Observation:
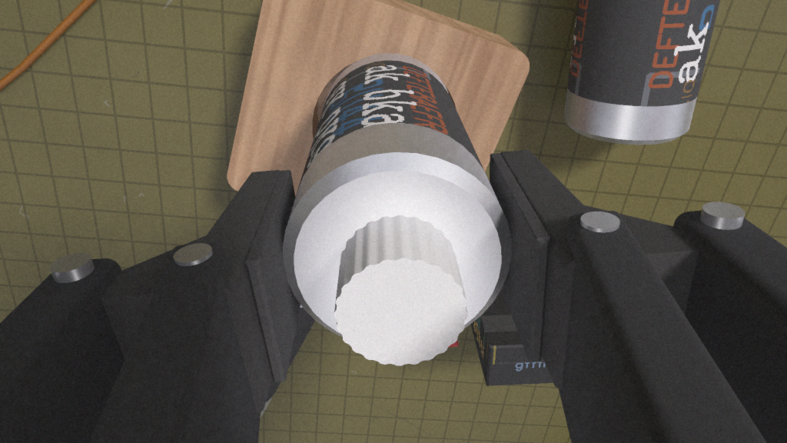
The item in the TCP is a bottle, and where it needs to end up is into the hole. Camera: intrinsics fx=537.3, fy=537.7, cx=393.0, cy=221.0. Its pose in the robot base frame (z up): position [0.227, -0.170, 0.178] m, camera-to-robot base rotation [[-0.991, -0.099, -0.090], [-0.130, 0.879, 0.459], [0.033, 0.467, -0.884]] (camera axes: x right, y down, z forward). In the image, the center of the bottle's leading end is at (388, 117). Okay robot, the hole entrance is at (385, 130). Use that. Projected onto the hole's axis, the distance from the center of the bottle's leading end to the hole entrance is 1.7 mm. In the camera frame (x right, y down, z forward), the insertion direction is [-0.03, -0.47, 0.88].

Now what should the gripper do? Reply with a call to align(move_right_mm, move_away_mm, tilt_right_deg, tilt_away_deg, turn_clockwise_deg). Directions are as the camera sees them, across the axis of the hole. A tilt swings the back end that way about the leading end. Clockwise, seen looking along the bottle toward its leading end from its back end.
align(-1.0, 4.4, 0, 0, 0)

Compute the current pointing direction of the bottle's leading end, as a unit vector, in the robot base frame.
[-0.01, 0.00, -1.00]

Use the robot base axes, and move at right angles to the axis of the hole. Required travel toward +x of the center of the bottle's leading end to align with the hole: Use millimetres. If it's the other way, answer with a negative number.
0.2

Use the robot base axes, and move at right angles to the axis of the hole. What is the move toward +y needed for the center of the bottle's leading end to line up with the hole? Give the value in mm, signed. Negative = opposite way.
4.5
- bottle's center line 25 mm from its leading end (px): (390, 147)
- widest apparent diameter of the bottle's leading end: 113 px
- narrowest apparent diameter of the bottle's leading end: 110 px
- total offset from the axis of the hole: 4.5 mm
